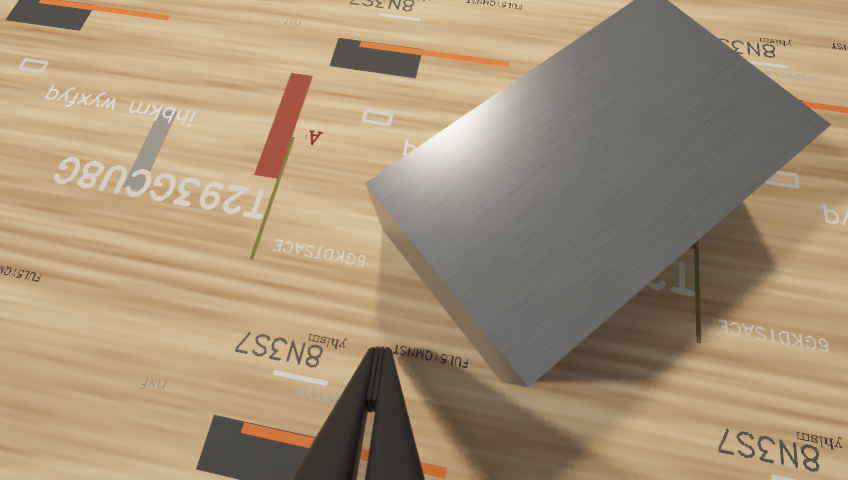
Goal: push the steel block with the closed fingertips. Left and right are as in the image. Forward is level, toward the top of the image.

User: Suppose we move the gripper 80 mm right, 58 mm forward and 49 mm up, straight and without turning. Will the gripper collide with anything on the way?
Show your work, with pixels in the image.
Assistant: Path of the gripper's tip: (380, 352) to (709, 78)
Height above the table: 8 mm to 57 mm
After 24 mm, a finger hits the steel block at (448, 301).
Answer: Yes.
